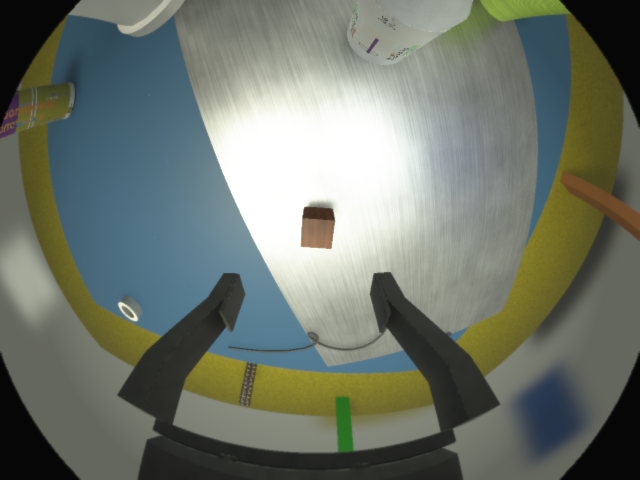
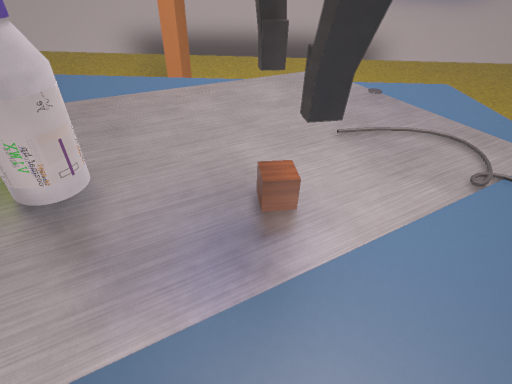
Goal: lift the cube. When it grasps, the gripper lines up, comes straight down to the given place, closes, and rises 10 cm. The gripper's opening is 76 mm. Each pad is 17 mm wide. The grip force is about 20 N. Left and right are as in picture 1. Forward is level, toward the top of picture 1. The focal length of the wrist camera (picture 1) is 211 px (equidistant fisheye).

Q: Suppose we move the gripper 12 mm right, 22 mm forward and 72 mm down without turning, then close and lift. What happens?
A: It slips out as the fingers close.

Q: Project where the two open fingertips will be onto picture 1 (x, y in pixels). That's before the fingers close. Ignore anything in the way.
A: (277, 205) and (369, 204)

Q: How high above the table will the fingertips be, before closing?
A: 13 mm
